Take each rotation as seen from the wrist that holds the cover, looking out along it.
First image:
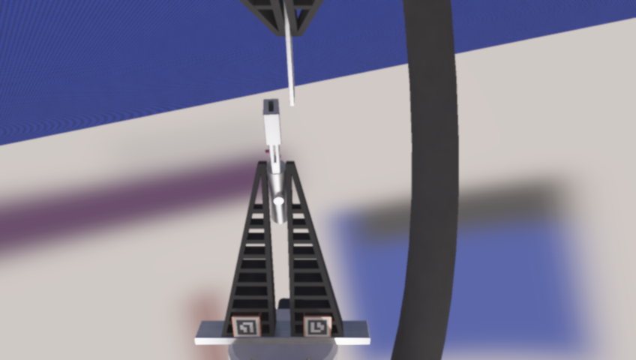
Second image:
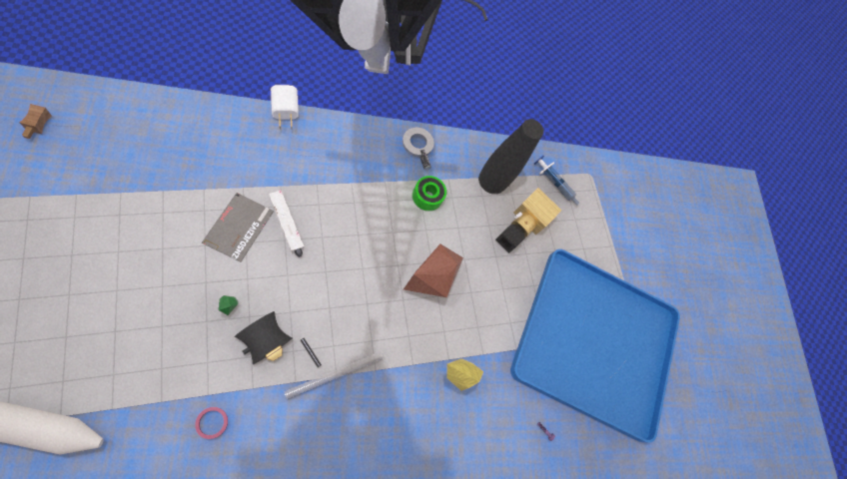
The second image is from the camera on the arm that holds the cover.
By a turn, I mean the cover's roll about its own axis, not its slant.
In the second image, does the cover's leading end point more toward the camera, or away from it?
Away

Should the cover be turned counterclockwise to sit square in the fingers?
Yes
